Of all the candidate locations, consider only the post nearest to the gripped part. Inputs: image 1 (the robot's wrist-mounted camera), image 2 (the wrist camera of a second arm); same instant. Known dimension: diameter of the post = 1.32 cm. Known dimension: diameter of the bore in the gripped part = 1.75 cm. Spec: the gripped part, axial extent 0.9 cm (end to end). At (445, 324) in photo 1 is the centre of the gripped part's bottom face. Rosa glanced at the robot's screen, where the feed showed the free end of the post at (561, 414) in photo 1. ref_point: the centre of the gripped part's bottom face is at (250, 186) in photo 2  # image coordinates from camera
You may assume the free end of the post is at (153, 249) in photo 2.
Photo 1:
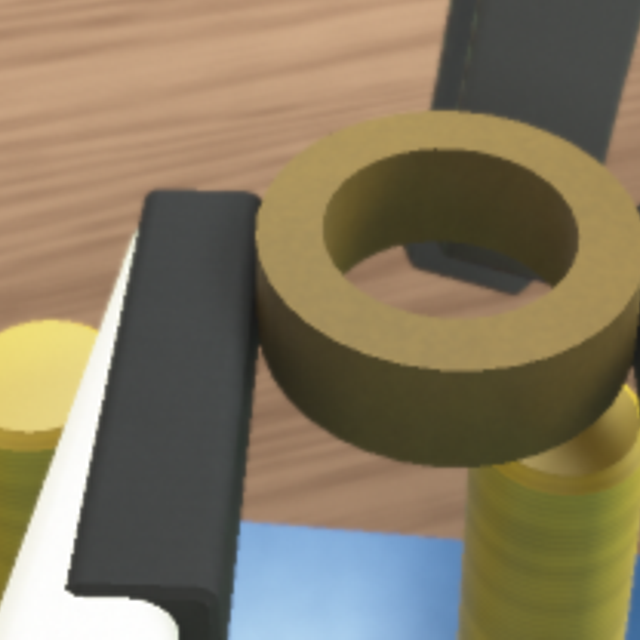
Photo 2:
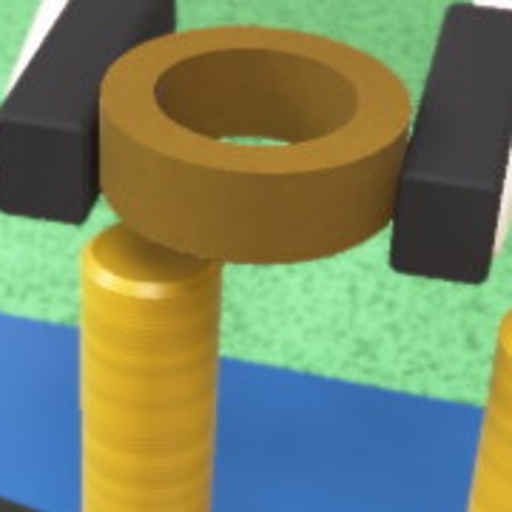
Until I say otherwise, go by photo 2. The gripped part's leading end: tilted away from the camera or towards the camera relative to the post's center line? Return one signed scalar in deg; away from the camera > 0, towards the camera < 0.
0
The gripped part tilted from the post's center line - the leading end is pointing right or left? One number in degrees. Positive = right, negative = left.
0
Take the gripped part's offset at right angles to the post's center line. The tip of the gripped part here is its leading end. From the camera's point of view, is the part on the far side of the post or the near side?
The near side
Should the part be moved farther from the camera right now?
Yes
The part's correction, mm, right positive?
-8.5 mm
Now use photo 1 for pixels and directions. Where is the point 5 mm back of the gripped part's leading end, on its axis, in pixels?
(448, 270)
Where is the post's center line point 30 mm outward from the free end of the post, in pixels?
(594, 78)
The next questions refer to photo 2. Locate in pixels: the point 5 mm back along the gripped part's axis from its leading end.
(254, 135)
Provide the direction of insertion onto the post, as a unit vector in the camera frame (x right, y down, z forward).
[-0.04, 0.76, 0.65]
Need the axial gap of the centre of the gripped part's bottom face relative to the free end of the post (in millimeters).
8.2
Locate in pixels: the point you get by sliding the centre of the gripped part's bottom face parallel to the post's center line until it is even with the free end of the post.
(245, 265)
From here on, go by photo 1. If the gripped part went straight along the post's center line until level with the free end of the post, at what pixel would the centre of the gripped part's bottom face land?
(441, 407)
